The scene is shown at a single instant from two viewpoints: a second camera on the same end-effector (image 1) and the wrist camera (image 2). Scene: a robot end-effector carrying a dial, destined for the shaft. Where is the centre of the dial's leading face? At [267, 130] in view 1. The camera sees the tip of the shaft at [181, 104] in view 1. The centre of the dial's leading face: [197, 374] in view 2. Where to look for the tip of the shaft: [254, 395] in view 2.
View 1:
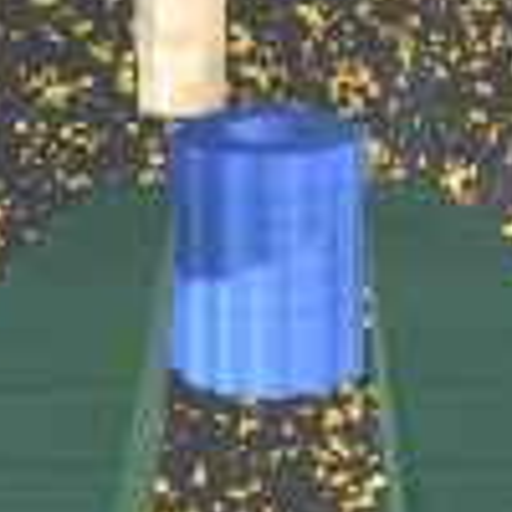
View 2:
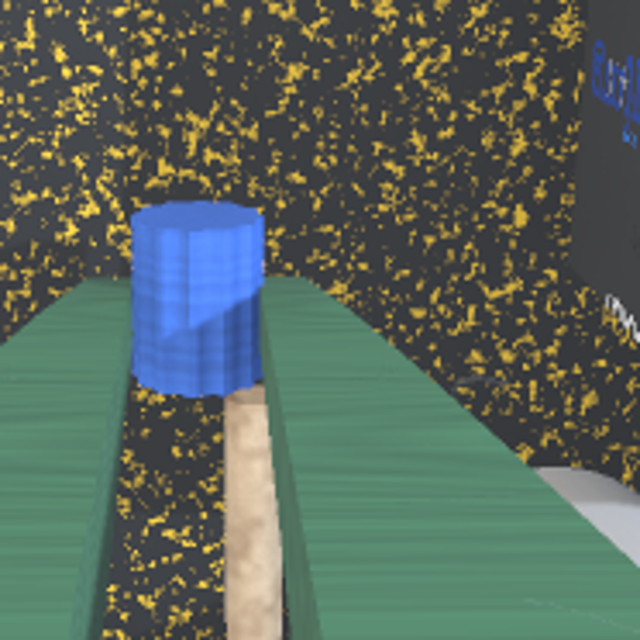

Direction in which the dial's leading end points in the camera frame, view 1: [0.00, -0.98, -0.21]
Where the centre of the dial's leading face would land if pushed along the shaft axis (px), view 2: [198, 393]
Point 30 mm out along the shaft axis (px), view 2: [253, 139]
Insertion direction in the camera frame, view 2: [0.01, 0.98, 0.20]
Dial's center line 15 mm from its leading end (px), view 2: [197, 248]
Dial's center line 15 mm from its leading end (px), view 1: [268, 315]
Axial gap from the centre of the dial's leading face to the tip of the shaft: 2.3 mm
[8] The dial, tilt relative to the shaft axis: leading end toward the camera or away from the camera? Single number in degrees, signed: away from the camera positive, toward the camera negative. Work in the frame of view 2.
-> 0
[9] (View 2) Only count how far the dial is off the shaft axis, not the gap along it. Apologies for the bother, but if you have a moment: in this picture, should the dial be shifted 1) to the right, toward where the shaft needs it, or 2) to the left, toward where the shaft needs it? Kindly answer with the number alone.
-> 1
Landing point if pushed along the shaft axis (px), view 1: [267, 101]
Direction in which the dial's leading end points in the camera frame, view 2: [0.00, 0.98, 0.19]
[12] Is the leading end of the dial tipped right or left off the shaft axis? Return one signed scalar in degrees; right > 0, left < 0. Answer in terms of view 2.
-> 0
